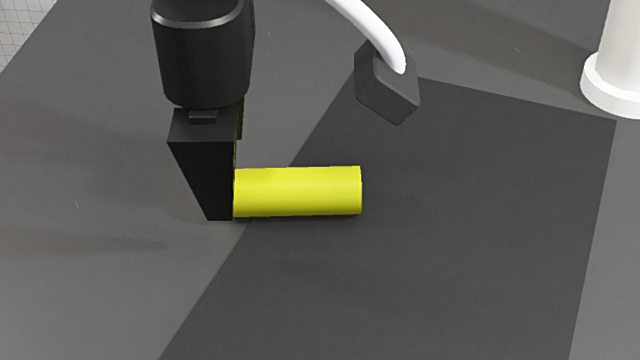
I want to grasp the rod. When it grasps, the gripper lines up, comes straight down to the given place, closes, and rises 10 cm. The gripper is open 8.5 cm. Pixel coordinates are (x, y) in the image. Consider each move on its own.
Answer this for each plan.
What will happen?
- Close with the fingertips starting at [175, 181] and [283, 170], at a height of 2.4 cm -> A finger hits the rod on the way in.
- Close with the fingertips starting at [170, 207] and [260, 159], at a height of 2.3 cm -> A finger catches its edge, and pushes it aside.
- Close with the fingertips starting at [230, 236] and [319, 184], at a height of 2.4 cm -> A finger hits the rod on the way in.
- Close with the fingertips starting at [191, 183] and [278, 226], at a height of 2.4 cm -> It slips out as the fingers close.
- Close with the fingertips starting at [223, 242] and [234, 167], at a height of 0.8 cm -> It's held firmly, and lifts cleanly.
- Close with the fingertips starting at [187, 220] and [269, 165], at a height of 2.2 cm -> It slips out as the fingers close.
